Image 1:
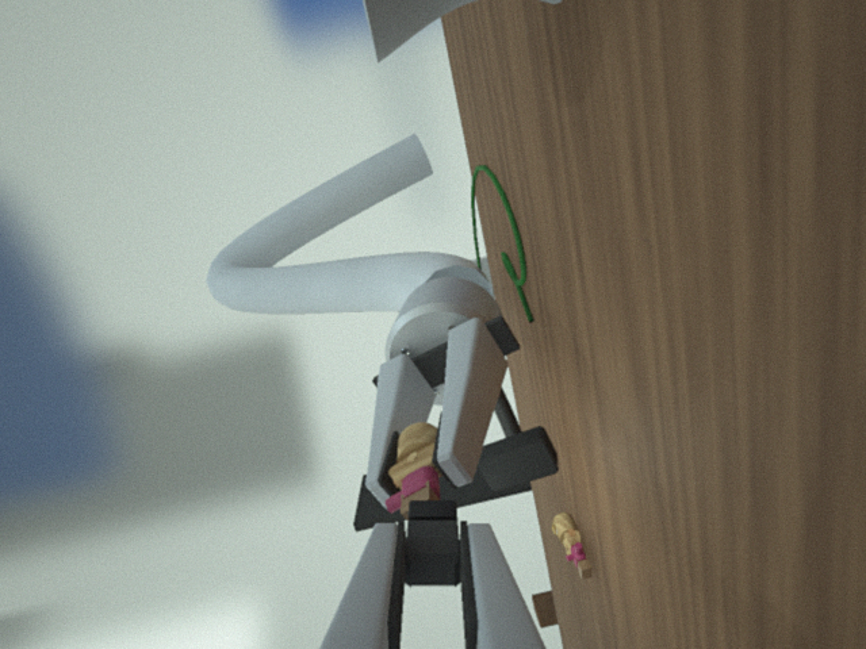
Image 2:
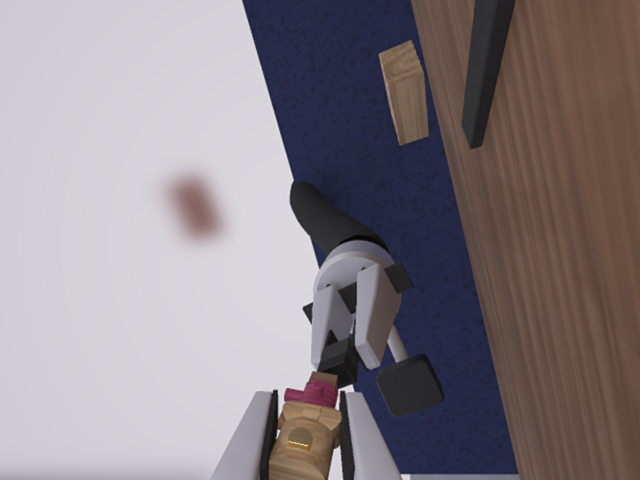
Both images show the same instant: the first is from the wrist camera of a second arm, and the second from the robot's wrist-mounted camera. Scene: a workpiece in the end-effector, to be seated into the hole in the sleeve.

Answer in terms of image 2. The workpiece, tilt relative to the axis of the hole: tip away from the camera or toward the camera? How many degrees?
Toward, 1.5°
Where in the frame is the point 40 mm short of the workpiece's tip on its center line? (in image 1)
(419, 449)
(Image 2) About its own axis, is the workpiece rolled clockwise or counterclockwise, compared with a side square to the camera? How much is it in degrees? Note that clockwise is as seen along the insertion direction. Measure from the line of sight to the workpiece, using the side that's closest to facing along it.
Counterclockwise, 12.2°
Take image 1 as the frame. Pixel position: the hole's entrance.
(432, 514)
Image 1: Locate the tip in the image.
(421, 514)
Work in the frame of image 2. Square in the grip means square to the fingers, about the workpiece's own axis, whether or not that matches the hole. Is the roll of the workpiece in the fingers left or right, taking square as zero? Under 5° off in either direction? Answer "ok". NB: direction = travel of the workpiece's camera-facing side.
ok
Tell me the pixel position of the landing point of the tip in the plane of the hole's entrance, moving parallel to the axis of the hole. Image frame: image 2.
(325, 375)
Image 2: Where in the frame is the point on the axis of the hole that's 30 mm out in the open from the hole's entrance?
(326, 428)
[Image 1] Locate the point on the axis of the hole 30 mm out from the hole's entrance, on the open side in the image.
(432, 461)
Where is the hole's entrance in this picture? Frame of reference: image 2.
(336, 377)
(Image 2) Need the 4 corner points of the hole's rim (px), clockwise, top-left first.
(320, 374), (343, 366), (351, 380), (329, 389)
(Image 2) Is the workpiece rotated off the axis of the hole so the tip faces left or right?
Right
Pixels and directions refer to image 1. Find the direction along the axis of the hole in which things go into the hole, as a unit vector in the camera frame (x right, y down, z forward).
[0.00, 0.30, -0.95]
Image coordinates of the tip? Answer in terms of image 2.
(324, 380)
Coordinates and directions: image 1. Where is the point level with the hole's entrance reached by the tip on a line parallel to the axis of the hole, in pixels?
(420, 520)
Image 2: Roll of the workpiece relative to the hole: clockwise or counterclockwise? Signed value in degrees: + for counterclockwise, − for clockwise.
-31.8
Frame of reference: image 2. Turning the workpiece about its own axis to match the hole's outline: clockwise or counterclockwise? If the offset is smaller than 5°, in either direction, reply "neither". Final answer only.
Counterclockwise
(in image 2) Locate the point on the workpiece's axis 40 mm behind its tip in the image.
(301, 457)
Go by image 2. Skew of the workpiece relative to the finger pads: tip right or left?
Right
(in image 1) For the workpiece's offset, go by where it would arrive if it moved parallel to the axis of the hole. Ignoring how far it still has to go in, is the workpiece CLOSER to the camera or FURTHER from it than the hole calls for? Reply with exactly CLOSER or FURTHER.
FURTHER
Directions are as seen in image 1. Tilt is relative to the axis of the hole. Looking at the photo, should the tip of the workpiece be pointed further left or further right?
It should be pointed further left.
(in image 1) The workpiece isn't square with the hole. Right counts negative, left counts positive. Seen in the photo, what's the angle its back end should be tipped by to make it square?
-2.4°
